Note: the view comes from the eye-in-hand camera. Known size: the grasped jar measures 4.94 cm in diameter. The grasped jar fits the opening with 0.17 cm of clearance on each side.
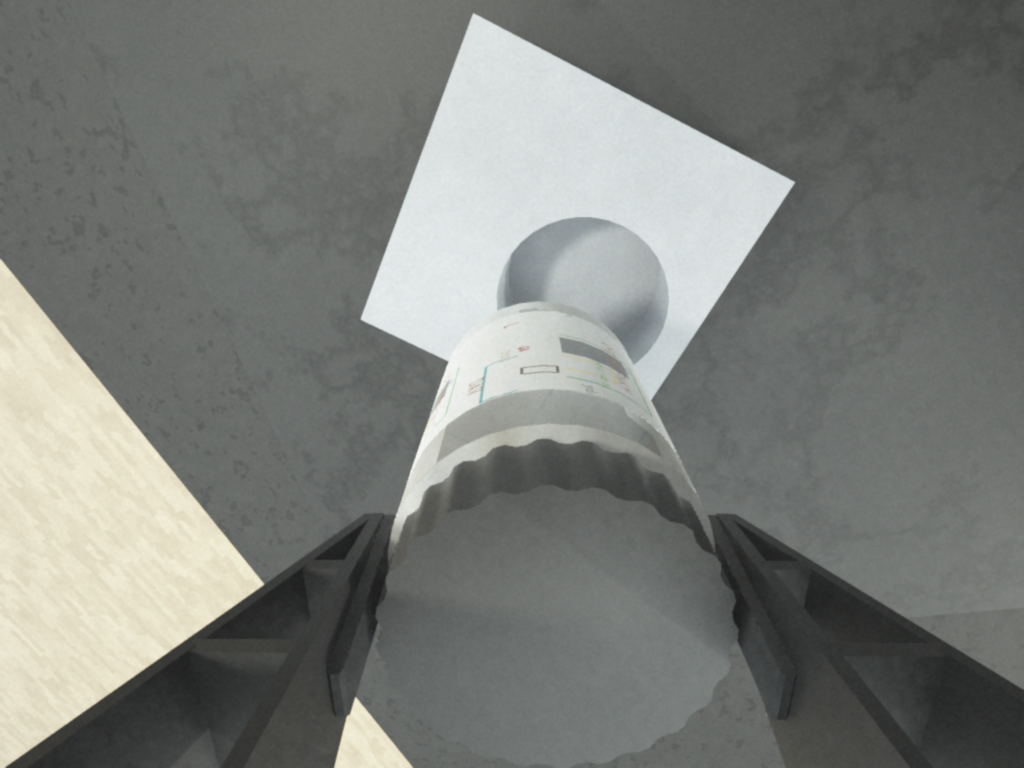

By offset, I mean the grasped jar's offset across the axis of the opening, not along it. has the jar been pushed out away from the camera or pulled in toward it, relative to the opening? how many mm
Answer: pushed out away from the camera, 12.3 mm
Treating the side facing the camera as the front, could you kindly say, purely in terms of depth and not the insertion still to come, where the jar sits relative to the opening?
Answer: Behind it
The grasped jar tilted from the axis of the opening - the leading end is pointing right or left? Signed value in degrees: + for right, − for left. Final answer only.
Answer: -5.7
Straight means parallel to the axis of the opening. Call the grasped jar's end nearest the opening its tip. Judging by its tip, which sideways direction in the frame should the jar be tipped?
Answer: Right
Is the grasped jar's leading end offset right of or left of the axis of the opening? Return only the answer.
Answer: Left
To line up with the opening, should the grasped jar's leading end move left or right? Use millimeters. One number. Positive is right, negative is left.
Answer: 8.5
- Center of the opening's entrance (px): (581, 304)
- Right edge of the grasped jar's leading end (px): (625, 400)
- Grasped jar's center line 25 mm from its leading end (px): (541, 435)
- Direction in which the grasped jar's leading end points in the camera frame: [0.02, -0.36, 0.93]
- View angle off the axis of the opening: 17.9°
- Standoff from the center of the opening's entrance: 39.9 mm
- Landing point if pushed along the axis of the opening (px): (549, 337)
